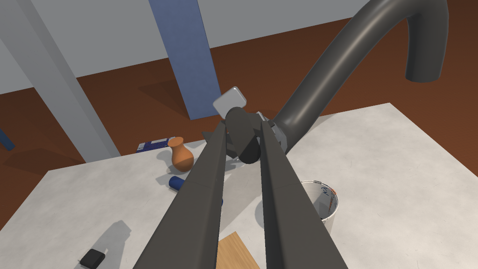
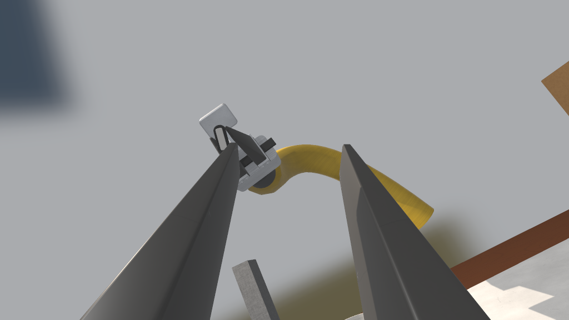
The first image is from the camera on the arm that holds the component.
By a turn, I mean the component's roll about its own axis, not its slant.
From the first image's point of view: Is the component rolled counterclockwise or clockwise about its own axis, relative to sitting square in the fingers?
counterclockwise

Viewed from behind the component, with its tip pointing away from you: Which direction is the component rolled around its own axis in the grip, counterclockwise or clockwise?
counterclockwise

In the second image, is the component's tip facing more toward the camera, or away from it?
toward

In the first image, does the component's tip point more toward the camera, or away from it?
away
